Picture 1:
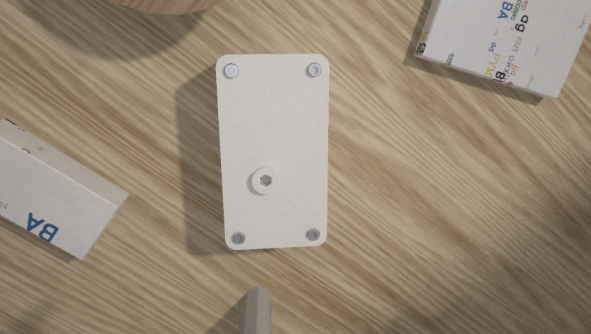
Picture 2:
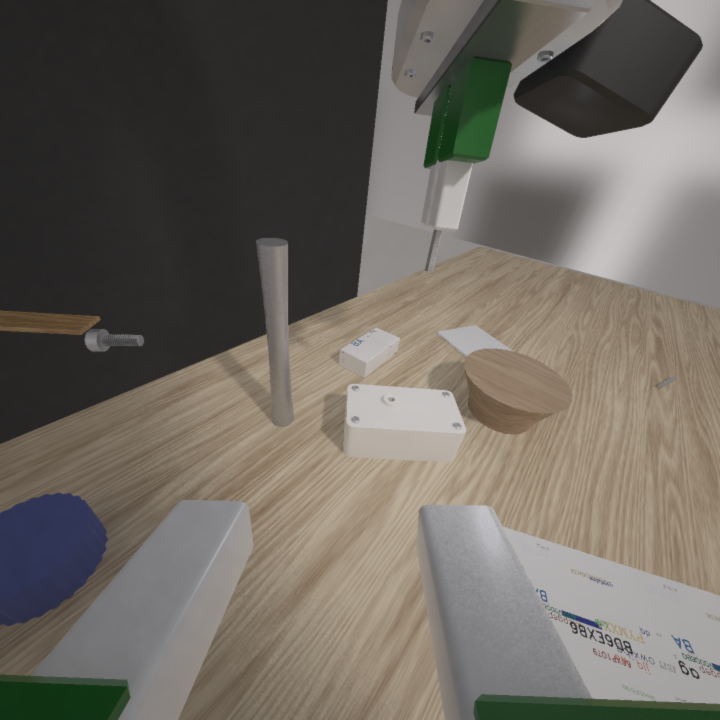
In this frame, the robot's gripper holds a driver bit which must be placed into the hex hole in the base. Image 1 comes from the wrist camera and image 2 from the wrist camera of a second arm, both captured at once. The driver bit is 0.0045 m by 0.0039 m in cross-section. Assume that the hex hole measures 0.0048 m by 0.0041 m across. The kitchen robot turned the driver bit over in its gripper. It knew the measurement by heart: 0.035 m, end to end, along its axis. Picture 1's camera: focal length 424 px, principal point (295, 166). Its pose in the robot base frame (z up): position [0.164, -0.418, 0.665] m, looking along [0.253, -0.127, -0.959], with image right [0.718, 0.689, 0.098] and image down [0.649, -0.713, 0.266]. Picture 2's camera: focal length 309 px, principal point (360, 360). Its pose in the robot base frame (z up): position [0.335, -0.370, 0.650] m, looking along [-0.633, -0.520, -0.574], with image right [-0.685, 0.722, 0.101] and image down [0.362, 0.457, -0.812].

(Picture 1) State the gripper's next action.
Move the driver bit 0.3 cm right and 0.6 cm away from the camera. Then guide it straight in.
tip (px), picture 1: (258, 295)
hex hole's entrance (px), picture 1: (265, 181)
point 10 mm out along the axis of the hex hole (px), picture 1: (266, 189)
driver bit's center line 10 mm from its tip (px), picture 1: (257, 331)
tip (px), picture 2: (428, 271)
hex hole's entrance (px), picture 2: (391, 398)
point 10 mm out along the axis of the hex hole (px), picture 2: (393, 387)
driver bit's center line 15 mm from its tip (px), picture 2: (435, 240)
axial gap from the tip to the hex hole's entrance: 8.6 cm
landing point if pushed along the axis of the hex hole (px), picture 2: (399, 395)
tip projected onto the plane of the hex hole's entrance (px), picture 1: (255, 166)
